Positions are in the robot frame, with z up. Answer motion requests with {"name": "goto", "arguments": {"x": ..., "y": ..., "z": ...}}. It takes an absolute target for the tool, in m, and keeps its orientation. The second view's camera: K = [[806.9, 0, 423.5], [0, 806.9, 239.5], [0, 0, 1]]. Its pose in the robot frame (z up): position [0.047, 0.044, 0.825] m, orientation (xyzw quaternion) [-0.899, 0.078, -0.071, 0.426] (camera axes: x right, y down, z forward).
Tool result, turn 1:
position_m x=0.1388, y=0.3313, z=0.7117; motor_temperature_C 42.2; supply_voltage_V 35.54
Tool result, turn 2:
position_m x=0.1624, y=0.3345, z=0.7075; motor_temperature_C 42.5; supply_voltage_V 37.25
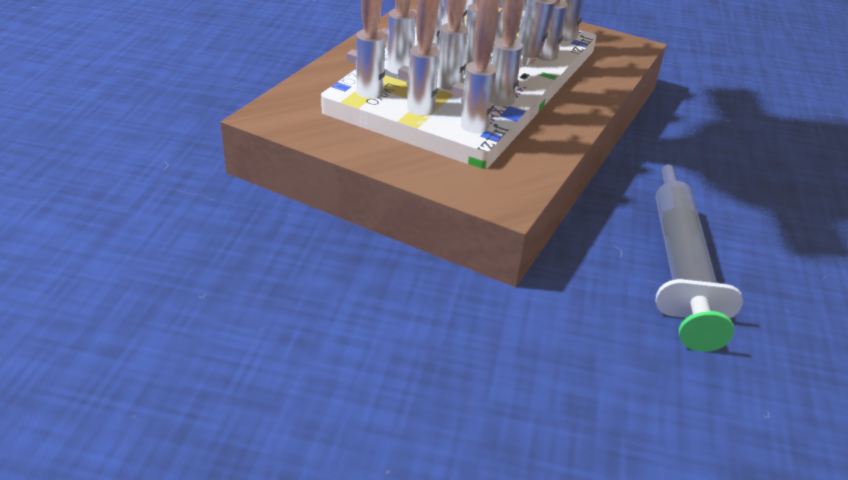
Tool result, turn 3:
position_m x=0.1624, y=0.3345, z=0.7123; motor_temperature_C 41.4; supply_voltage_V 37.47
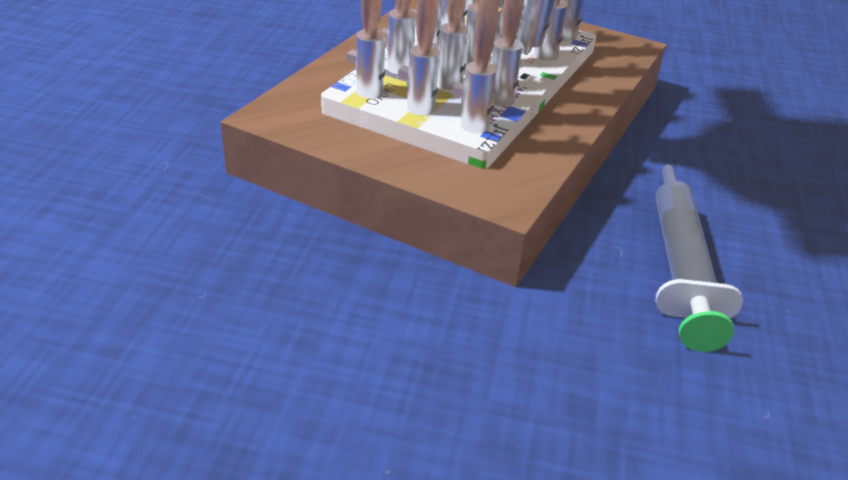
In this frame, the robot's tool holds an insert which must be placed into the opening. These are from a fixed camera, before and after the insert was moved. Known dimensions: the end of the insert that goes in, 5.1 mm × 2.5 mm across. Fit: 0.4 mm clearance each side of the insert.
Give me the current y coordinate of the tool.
0.3345
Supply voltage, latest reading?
37.47 V
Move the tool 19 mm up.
{"name": "goto", "arguments": {"x": 0.1624, "y": 0.3345, "z": 0.7313}}
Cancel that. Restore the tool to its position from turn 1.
{"name": "goto", "arguments": {"x": 0.1388, "y": 0.3313, "z": 0.7117}}
